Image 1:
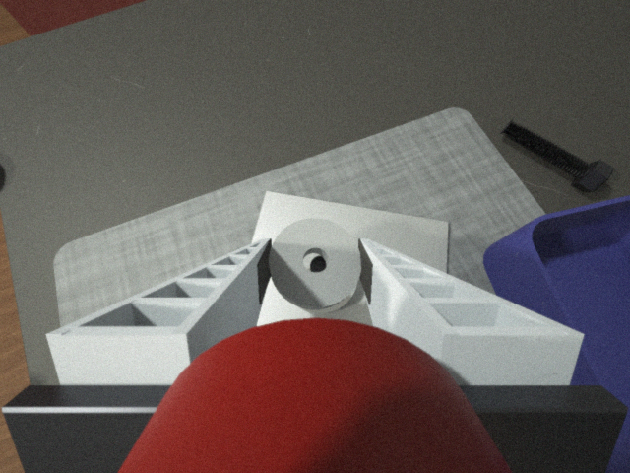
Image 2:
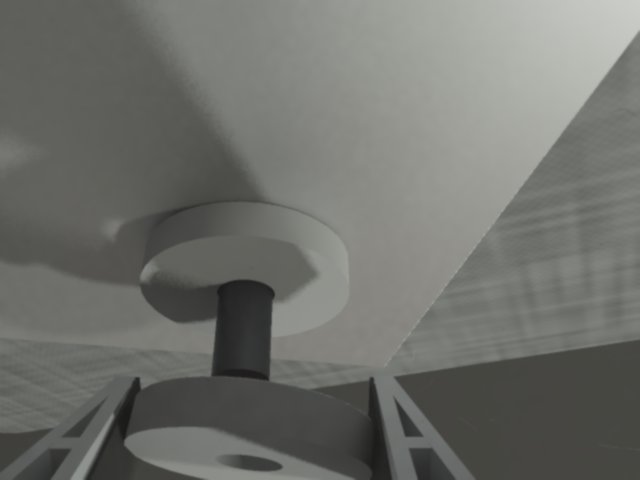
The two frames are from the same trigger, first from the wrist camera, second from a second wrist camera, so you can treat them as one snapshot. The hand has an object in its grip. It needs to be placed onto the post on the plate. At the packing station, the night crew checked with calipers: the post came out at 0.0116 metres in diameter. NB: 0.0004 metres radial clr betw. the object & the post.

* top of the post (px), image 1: (320, 265)
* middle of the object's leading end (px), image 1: (314, 265)
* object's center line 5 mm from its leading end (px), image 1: (315, 262)
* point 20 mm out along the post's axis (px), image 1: (321, 254)
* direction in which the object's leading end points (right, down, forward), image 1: [-0.10, 0.38, 0.92]
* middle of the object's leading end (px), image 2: (255, 418)
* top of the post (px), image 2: (240, 380)
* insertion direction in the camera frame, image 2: [-0.01, -0.83, 0.56]
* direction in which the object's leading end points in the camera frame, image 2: [0.10, -0.84, 0.53]
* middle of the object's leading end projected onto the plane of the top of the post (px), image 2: (257, 376)
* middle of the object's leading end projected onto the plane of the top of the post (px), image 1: (314, 269)
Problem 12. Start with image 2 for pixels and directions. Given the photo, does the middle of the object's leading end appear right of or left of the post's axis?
right
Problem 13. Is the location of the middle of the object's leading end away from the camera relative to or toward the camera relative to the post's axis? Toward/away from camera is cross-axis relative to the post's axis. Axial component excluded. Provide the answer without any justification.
toward
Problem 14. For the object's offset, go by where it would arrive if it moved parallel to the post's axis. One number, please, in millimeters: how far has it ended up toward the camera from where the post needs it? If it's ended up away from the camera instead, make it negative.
+2 mm
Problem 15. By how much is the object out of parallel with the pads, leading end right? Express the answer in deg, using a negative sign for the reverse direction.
+5.9
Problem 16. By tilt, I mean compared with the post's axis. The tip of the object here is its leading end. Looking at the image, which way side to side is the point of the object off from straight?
Right
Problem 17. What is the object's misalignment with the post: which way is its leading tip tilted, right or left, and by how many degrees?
Right, 5.7 degrees
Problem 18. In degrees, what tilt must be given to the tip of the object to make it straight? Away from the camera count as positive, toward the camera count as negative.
+2.5°
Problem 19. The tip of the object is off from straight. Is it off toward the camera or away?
toward
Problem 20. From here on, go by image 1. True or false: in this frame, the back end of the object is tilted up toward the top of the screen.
True
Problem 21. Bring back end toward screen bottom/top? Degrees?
Toward screen bottom, 1.9°
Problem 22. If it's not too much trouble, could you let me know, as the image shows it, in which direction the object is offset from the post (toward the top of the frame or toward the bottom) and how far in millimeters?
Toward the bottom of the frame, 2 mm
